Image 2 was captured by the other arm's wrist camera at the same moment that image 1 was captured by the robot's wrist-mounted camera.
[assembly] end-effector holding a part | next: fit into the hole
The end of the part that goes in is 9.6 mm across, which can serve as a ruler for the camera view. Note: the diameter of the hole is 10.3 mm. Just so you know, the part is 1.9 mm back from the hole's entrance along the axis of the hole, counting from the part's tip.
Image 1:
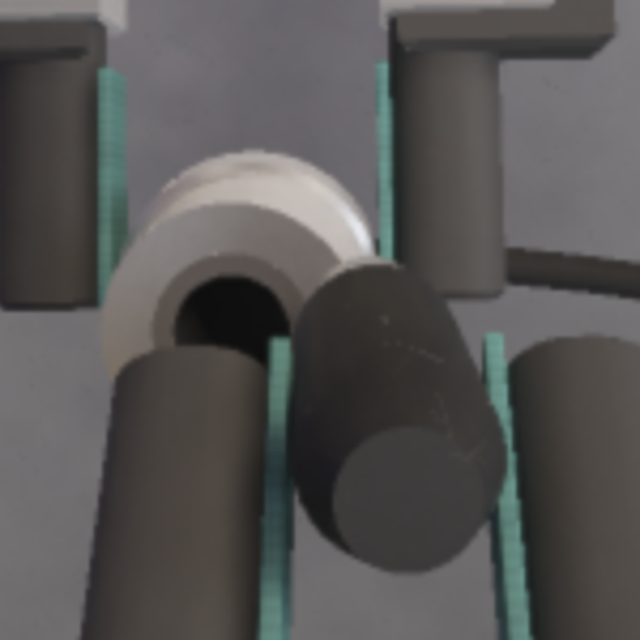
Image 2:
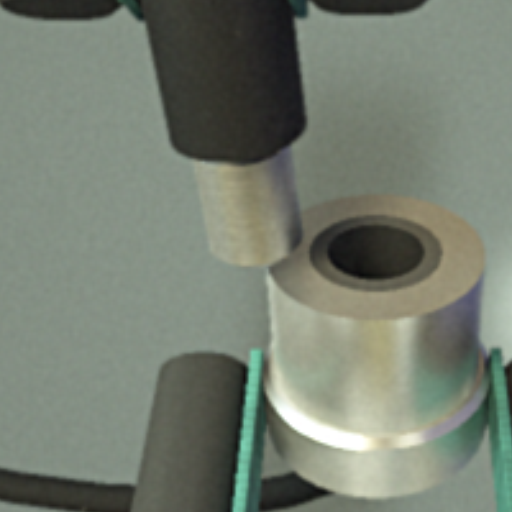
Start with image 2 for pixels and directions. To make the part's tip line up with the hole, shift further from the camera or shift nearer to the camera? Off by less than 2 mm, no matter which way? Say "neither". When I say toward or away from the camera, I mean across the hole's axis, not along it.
neither
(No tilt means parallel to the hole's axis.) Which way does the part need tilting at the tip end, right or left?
Left
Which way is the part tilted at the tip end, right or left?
Right
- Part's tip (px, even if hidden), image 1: (367, 307)
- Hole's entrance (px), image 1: (231, 332)
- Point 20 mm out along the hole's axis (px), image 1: (205, 395)
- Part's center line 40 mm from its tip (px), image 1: (397, 449)
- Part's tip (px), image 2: (258, 249)
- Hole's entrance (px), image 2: (375, 251)
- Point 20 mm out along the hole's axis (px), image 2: (374, 76)
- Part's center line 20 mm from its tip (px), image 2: (228, 69)
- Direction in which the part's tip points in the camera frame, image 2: [0.07, 0.83, 0.55]
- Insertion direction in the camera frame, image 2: [0.01, 0.84, 0.55]
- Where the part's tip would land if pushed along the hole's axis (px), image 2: (259, 265)
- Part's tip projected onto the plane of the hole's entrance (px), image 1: (367, 302)
